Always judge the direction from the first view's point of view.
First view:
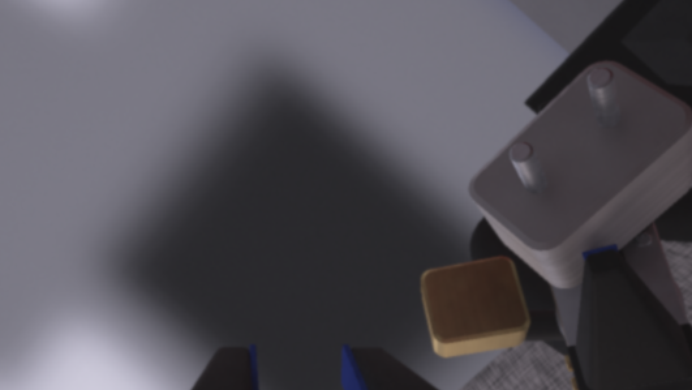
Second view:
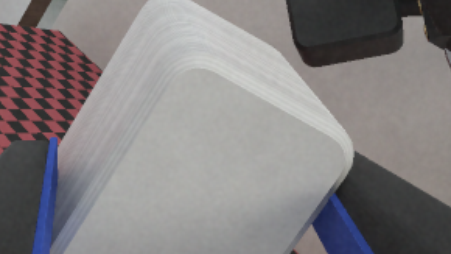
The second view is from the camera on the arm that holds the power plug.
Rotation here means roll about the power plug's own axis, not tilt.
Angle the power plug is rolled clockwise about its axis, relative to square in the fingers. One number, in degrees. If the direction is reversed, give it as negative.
-30

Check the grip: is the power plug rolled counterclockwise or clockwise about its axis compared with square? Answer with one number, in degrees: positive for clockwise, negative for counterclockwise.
-30
